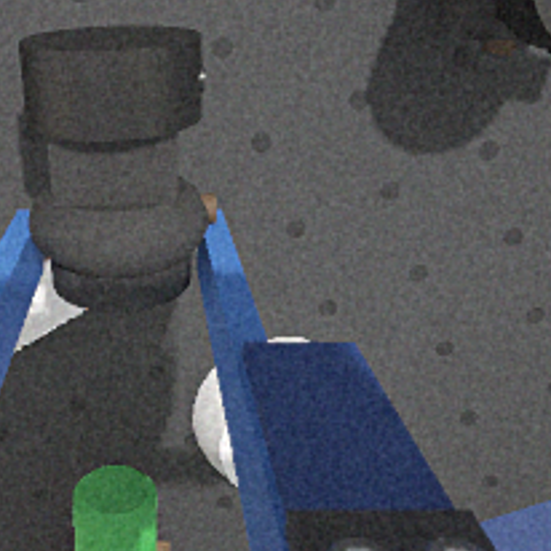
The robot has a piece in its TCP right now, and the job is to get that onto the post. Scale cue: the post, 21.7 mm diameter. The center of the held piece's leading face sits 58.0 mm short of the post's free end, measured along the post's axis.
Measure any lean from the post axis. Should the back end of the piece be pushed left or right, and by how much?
Right, 2°

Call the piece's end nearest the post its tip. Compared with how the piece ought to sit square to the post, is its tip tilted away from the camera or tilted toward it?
Away from the camera

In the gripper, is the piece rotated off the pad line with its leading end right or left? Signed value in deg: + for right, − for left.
+2

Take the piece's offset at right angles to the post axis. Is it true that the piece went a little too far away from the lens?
Yes

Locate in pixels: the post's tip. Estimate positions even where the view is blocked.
[115, 488]

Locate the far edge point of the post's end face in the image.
[114, 465]

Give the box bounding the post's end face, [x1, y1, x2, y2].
[80, 465, 149, 514]

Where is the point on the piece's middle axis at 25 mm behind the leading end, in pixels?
[116, 175]

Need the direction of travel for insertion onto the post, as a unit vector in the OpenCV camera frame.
[0.00, 0.93, 0.36]

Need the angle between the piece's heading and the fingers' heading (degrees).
86

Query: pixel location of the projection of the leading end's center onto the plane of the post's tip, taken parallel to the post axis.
[124, 480]

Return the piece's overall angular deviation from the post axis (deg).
3

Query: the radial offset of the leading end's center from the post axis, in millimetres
3.6
